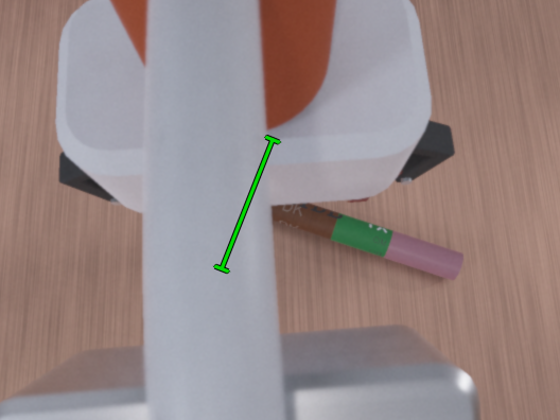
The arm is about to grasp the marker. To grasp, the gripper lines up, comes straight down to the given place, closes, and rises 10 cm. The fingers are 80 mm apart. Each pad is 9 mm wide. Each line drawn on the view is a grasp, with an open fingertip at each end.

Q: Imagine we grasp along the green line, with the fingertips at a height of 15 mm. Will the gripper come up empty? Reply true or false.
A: true
